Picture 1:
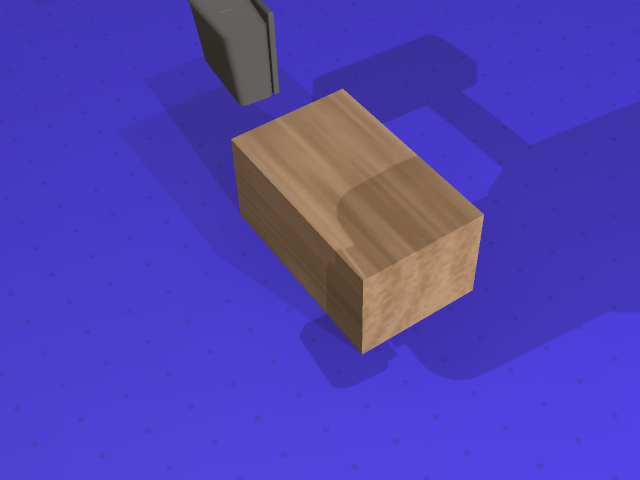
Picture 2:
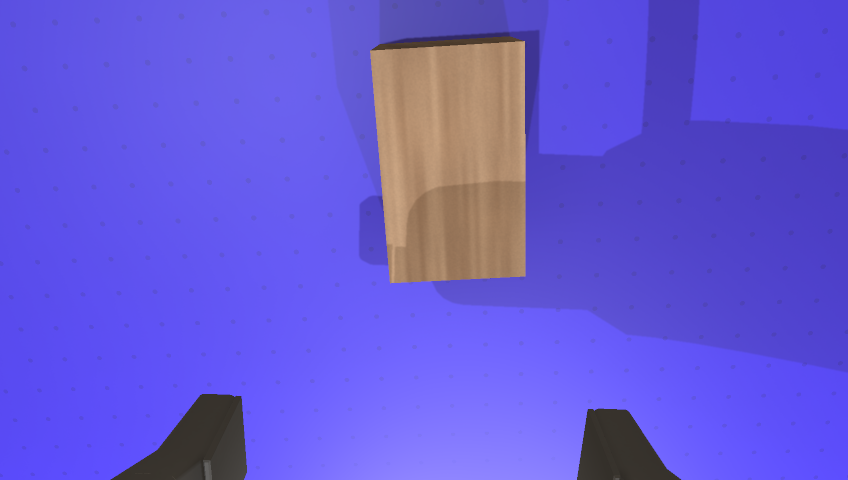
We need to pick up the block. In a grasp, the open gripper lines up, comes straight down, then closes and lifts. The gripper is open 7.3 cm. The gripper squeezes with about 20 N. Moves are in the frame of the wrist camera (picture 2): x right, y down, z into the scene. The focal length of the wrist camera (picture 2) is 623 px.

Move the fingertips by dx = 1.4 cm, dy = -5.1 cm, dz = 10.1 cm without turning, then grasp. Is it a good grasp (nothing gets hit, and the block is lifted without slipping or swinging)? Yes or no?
Yes
